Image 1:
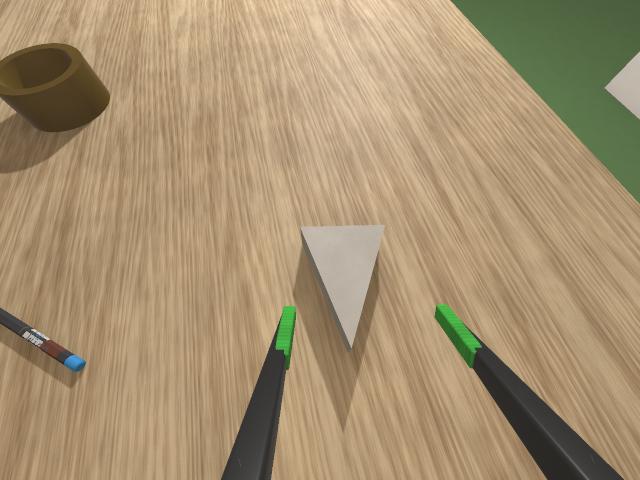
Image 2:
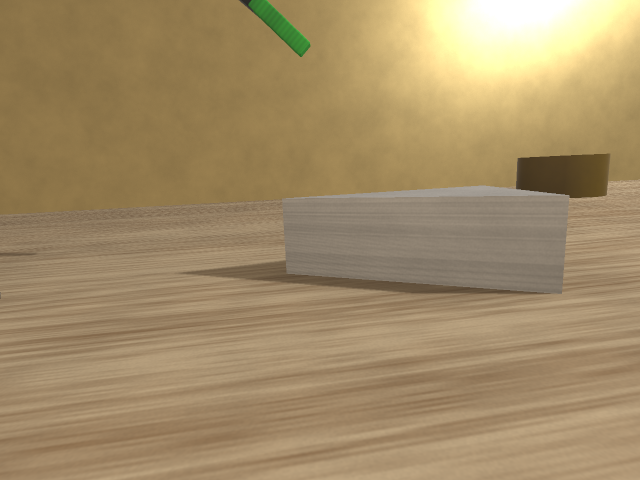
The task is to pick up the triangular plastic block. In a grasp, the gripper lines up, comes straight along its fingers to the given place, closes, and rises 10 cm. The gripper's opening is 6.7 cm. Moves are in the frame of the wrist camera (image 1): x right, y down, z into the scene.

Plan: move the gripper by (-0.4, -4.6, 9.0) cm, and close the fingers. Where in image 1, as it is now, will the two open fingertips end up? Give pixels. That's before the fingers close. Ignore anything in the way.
(301, 226) and (383, 225)

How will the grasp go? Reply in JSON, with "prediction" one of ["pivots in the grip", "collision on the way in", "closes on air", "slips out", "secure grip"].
{"prediction": "closes on air"}
